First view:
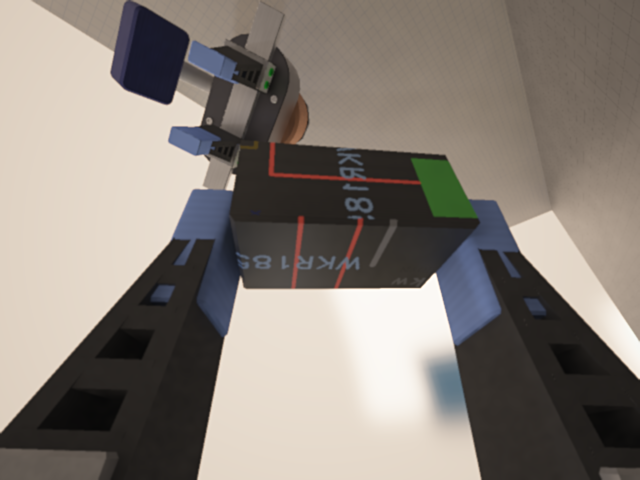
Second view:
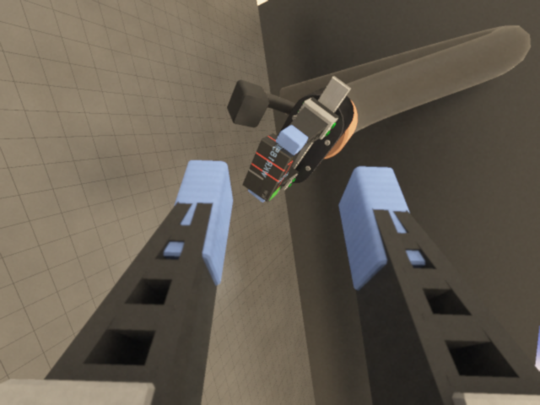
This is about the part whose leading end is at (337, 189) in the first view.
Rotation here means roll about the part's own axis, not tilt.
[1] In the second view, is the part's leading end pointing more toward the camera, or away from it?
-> Toward
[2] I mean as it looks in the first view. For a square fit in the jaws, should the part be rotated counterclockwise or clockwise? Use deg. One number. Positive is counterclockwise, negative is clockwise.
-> 6
